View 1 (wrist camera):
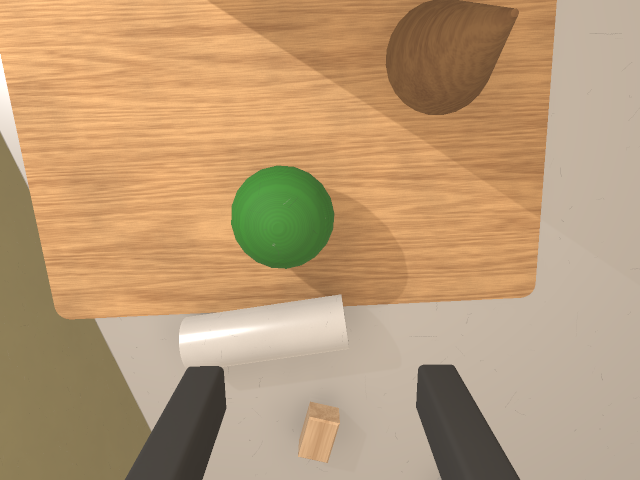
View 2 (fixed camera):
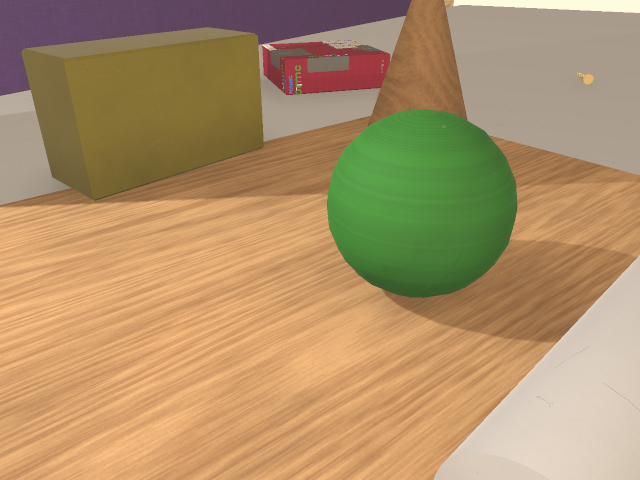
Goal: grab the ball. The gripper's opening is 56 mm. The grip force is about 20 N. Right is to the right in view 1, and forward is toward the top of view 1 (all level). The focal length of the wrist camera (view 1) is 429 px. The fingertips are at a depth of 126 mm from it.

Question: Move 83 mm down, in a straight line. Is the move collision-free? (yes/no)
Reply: yes

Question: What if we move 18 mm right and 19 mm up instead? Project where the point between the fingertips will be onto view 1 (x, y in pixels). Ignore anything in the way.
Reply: (393, 430)

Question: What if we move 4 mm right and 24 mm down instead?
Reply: (332, 347)

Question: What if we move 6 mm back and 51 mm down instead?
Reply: (320, 329)

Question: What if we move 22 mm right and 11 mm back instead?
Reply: (394, 417)
